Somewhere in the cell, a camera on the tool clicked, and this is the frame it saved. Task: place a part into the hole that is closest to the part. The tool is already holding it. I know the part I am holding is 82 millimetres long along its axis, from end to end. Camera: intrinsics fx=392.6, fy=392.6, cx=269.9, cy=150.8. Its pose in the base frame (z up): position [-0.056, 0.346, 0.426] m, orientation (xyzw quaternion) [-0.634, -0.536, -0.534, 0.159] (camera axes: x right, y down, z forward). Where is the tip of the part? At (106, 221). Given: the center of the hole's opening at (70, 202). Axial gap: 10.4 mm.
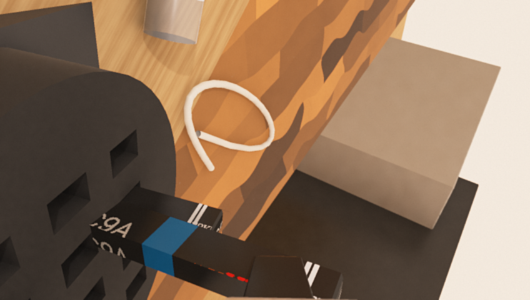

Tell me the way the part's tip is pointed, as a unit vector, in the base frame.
[0.11, -0.13, -0.98]
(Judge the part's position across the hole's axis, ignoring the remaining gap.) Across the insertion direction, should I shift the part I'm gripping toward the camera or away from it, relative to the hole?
I should shift it toward the camera.
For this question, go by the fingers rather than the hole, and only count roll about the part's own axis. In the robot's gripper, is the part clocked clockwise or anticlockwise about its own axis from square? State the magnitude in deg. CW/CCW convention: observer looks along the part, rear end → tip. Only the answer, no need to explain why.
clockwise, 3°
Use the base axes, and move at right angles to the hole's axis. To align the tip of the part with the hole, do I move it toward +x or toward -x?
-x
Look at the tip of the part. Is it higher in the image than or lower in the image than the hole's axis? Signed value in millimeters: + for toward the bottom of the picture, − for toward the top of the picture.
2.8
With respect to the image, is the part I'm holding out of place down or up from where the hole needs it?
down
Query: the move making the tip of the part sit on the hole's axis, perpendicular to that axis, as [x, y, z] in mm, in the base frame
[-7.6, -3.3, 0.9]
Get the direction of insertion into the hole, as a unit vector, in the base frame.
[0.01, -0.29, -0.96]
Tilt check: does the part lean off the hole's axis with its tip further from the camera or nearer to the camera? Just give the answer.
further
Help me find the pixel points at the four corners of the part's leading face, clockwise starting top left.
(90, 224), (117, 203), (120, 219), (94, 241)
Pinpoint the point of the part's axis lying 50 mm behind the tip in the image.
(234, 267)
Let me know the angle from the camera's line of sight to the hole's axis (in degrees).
58°
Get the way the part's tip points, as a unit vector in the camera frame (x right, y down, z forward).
[-0.92, -0.22, 0.33]
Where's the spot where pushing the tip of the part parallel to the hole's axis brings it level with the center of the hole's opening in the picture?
(79, 214)
